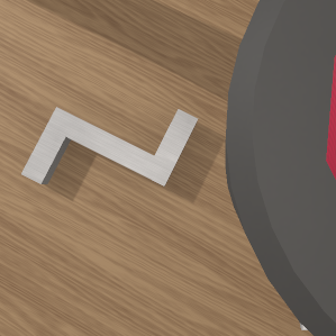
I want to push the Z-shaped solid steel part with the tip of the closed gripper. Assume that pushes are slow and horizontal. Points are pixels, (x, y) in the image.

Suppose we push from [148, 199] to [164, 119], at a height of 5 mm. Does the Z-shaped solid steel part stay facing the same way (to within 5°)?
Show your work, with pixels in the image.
In the image, it goes mostly up.
The center of mass is at [111, 147].
The push's line passes right of the center of mass.
Pushing up, right of the center of mass, turns it counterclockwise.
Answer: No.
